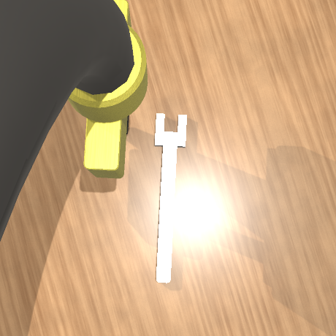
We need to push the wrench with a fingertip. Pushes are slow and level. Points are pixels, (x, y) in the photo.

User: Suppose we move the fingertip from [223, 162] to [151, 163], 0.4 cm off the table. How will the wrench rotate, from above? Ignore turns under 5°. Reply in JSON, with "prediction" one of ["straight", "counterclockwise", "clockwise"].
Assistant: {"prediction": "counterclockwise"}
